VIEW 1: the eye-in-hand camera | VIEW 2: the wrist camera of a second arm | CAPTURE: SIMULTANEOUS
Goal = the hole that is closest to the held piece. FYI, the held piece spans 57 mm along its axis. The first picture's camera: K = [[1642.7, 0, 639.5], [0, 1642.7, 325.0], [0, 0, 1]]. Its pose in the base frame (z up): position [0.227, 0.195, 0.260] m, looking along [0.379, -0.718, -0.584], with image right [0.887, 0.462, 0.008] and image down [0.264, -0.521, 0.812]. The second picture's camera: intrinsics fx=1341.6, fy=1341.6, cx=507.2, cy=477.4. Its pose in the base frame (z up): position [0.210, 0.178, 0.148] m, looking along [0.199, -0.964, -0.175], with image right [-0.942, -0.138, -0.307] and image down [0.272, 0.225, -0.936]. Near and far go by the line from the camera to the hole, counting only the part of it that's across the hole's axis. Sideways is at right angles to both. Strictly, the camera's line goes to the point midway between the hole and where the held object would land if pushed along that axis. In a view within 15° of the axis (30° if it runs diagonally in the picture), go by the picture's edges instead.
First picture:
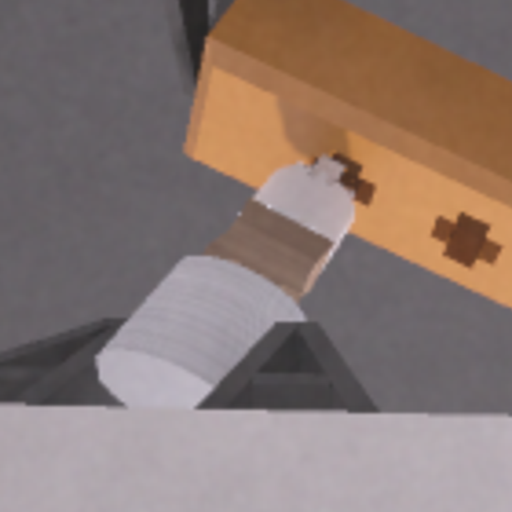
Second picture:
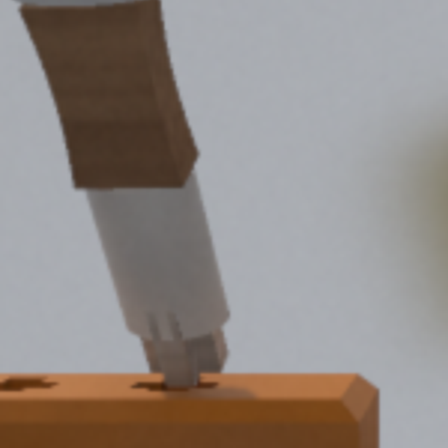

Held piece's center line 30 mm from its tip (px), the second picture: (105, 55)
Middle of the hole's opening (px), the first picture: (340, 181)

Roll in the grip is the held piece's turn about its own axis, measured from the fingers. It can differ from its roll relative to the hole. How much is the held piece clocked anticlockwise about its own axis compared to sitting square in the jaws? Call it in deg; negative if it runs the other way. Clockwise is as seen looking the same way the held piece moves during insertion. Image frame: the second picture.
-29
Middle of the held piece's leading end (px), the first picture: (321, 186)
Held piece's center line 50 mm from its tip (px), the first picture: (195, 360)
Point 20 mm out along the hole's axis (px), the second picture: (163, 162)
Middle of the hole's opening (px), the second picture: (175, 384)
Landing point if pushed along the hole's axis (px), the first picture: (328, 175)

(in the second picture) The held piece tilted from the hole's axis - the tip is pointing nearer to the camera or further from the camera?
Further

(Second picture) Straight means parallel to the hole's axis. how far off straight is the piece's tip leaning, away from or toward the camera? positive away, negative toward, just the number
+27°
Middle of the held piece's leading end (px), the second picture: (190, 365)
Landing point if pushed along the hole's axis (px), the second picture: (191, 384)

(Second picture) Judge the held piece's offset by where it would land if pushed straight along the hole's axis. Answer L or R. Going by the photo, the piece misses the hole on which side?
R

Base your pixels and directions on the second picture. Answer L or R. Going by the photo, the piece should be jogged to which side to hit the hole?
L

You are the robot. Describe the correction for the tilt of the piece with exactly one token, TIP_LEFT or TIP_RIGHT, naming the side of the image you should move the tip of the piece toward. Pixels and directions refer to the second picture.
TIP_LEFT
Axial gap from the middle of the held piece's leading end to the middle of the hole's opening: 1.8 mm
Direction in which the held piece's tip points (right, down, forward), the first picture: [0.02, -0.35, 0.94]
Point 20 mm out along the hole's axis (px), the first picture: (262, 307)
